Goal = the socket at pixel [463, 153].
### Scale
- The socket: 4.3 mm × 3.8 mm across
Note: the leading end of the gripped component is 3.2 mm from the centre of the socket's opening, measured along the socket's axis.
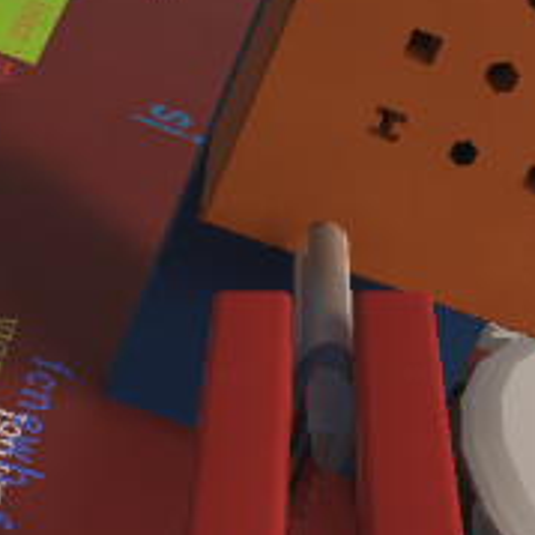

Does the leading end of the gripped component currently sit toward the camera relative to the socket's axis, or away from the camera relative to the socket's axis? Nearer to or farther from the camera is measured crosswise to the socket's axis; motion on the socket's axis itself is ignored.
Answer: Away
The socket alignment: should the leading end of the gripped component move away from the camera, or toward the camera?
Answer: Toward
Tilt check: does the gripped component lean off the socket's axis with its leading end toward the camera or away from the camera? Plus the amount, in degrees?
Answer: 0°
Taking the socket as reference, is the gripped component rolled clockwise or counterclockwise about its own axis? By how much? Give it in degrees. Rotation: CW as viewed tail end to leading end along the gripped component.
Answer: Can't tell exactly from this view: probably between 14° clockwise and 14° counterclockwise. I'd look again from closer, or from another side.
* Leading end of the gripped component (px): (321, 232)
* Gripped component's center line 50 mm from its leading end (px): (323, 451)
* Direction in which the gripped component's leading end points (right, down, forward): [-0.01, -0.42, 0.91]
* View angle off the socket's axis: 26°
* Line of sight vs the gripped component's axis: 29°
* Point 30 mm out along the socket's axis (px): (488, 259)
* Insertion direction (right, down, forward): [-0.01, -0.42, 0.91]
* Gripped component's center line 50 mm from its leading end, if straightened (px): (323, 451)
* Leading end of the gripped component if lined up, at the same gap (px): (465, 163)
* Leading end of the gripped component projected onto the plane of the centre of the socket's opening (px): (320, 221)
